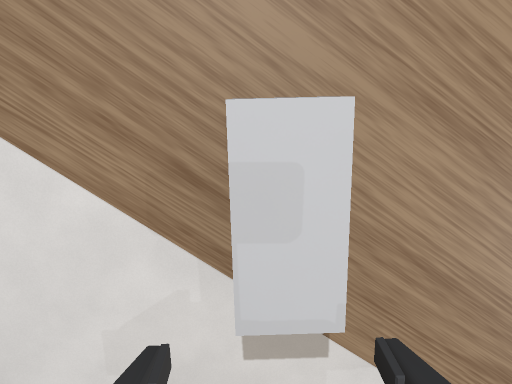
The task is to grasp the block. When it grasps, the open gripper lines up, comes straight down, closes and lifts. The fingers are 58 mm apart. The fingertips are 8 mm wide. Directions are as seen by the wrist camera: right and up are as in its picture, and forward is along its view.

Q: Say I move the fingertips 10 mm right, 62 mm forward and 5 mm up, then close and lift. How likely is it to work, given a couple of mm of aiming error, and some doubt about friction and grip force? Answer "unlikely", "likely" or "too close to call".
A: likely

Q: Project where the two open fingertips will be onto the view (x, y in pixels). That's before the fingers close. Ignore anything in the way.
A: [224, 282] and [352, 278]
